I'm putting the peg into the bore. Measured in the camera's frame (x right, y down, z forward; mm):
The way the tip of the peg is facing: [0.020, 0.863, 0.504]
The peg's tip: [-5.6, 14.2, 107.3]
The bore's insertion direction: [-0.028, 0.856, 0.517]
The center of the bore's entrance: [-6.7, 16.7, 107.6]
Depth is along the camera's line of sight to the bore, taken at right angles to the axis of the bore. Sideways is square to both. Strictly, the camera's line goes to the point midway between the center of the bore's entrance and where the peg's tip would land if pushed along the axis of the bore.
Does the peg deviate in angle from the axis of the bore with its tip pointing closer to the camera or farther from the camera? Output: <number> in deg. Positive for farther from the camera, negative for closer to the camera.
-1
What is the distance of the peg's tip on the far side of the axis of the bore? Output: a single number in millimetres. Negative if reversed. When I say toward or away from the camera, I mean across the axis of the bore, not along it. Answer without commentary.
1
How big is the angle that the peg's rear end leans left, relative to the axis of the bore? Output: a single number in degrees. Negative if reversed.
3
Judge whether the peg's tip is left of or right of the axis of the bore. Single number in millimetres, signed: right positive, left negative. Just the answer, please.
1
